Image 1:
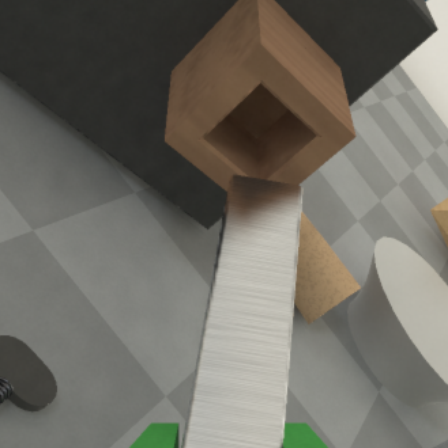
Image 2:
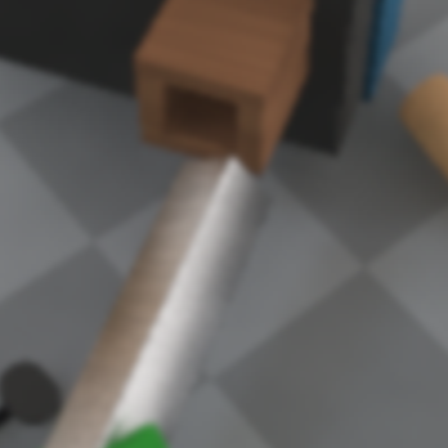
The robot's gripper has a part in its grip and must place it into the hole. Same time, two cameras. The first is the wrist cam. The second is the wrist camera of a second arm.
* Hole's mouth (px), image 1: (260, 139)
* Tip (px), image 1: (261, 208)
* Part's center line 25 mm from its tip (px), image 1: (250, 294)
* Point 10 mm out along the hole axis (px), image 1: (261, 165)
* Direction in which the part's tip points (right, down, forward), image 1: [0.11, -0.76, 0.63]
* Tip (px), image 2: (228, 181)
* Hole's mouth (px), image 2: (199, 119)
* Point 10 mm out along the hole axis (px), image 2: (181, 156)
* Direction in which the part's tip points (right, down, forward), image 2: [0.34, -0.77, 0.54]
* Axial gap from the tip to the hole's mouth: 7 mm
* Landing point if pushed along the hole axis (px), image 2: (239, 156)
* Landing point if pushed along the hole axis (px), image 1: (260, 190)

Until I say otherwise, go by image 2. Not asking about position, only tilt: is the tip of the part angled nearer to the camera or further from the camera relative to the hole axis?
Nearer

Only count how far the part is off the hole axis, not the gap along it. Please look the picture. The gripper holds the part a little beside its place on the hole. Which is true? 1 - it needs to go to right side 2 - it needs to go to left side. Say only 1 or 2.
2

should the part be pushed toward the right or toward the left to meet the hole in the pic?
toward the left

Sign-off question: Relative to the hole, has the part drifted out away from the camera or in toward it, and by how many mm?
Out away from the camera, 6 mm

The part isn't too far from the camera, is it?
Yes, it is.
